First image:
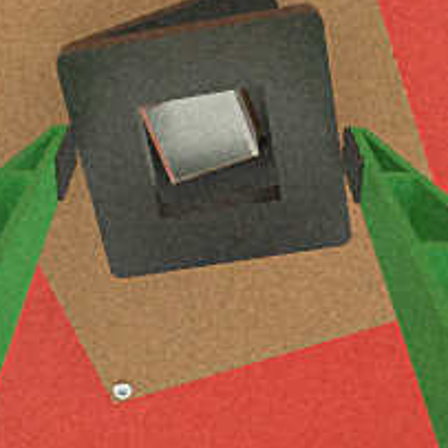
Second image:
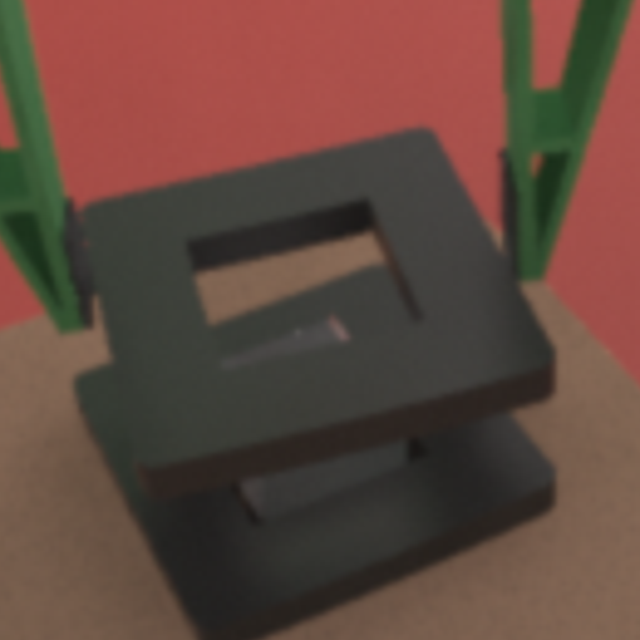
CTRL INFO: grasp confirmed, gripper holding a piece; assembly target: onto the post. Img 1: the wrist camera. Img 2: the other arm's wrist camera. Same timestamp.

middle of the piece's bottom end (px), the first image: (209, 140)
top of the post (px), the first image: (198, 132)
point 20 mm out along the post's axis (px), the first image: (197, 169)
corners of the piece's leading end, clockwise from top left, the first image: (59, 45), (317, 0), (347, 228), (116, 263)
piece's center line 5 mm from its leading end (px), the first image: (209, 150)
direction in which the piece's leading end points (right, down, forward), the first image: [0.01, -0.35, 0.94]
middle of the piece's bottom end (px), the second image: (305, 315)
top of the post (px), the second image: (295, 384)
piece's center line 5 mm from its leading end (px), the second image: (301, 290)
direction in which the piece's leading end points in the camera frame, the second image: [0.07, 0.87, 0.49]
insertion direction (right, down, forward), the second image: [0.07, 0.87, 0.49]
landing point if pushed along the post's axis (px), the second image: (312, 368)
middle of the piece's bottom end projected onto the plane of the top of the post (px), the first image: (209, 121)

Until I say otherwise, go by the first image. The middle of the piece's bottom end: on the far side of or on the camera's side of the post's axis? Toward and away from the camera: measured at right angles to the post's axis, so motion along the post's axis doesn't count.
camera's side

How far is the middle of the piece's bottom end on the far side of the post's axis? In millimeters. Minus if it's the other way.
-3

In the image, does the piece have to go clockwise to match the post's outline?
No.

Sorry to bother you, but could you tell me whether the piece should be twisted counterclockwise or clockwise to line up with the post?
Counterclockwise

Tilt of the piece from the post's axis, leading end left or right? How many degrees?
0 deg

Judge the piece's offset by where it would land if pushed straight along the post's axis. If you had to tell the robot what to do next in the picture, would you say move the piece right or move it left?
I'd say move it left.

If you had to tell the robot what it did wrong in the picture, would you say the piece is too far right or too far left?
I'd say it's too far right.

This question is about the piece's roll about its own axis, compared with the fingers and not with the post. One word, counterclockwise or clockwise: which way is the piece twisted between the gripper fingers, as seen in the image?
counterclockwise
